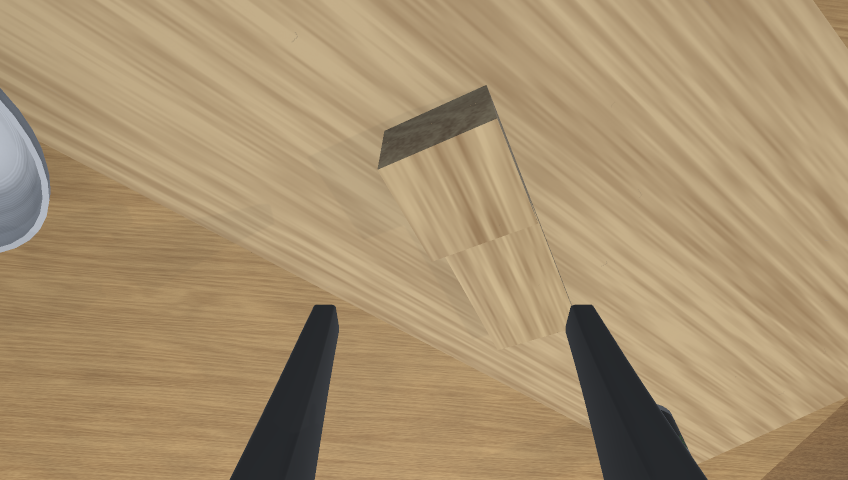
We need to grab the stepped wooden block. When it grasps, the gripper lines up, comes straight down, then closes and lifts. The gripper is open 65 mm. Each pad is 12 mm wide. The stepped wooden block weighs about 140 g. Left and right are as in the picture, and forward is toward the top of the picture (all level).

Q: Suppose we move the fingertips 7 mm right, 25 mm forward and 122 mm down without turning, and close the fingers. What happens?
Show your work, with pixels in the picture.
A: Open fingertips: (387, 86) and (527, 86)
Their height above the table: 8 mm
Way in: clear.
The fingers overlap it by 34 mm from their tips.
They meet a corner or a slope.
That's too steep for friction to hold.
Answer: It slips out as the fingers close.
